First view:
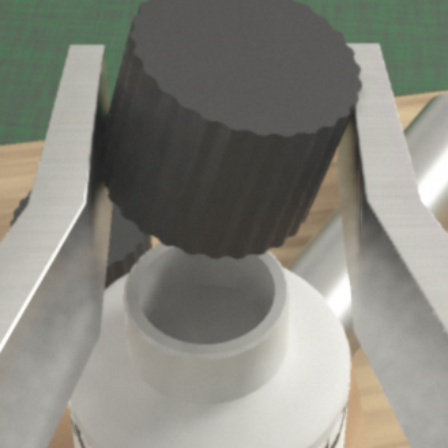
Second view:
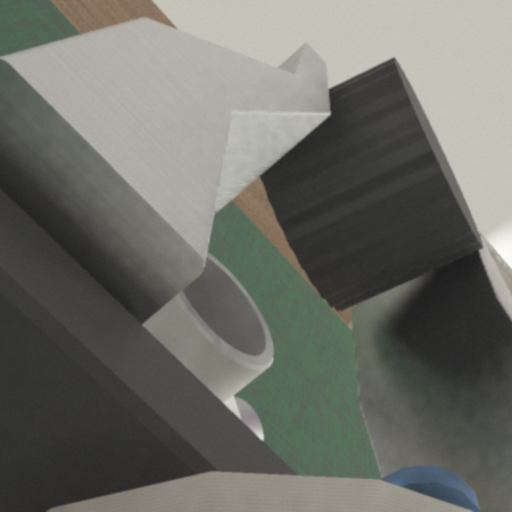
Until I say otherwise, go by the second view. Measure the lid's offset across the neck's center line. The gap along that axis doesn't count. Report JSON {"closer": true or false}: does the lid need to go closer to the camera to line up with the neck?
{"closer": true}
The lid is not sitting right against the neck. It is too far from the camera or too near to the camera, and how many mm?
Too far from the camera, by 8 mm.
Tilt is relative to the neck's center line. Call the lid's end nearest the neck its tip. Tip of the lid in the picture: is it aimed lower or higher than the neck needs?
higher
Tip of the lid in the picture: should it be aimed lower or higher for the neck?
lower
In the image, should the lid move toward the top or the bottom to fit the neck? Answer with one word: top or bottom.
bottom
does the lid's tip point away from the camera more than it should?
no
